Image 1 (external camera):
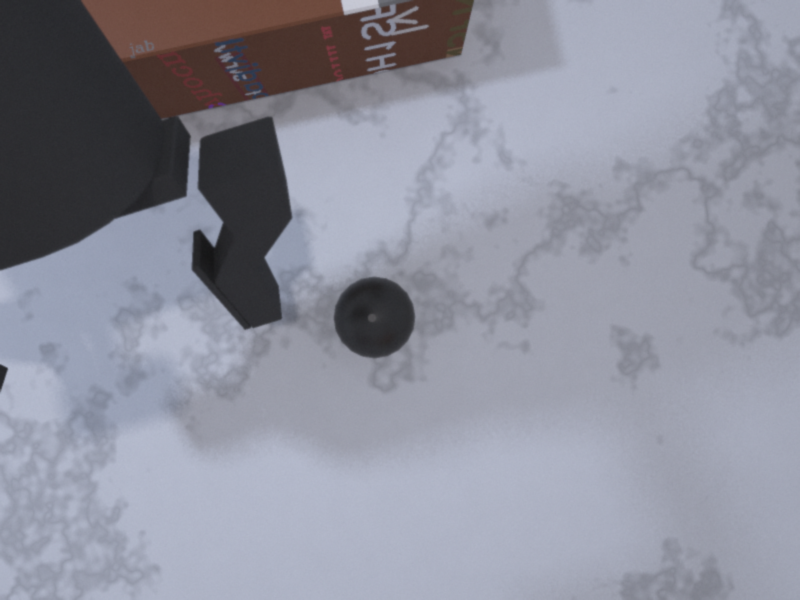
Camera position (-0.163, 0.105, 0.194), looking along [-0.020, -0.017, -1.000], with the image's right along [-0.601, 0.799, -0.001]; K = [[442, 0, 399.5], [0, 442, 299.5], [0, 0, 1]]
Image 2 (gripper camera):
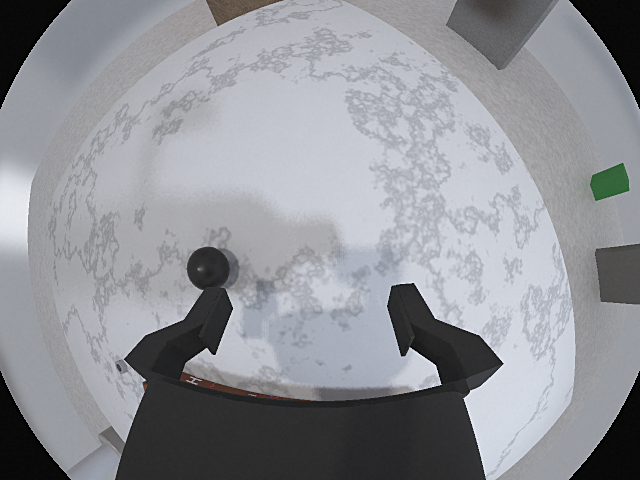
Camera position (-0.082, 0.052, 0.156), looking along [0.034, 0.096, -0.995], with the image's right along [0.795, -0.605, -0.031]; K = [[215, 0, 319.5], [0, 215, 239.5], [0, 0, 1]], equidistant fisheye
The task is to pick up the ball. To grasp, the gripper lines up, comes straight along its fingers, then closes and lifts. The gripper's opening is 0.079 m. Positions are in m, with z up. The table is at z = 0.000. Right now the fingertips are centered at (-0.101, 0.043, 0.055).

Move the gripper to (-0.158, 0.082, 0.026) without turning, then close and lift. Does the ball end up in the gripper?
No.

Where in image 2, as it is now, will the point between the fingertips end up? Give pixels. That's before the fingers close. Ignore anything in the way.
(210, 291)
